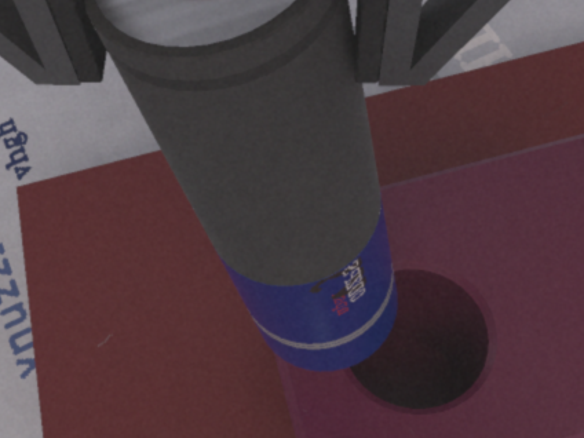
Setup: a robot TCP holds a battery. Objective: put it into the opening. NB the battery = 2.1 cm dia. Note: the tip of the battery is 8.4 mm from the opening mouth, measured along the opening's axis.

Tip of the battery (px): (325,303)
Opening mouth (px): (414,333)
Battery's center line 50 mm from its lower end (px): (256,102)
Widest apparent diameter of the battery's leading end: 142 px
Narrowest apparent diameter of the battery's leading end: 131 px
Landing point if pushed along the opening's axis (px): (327,323)

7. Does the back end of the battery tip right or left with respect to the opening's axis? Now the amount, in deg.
Left, 6°

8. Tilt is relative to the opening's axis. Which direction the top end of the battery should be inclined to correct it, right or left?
It should be inclined to the right.

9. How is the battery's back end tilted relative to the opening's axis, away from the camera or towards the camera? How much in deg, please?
Away, 1°

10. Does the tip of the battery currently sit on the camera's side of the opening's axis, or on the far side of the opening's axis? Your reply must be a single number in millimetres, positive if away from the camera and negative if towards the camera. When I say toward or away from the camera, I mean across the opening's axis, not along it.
+1

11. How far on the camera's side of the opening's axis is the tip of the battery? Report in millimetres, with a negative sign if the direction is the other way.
-1
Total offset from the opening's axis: 13 mm
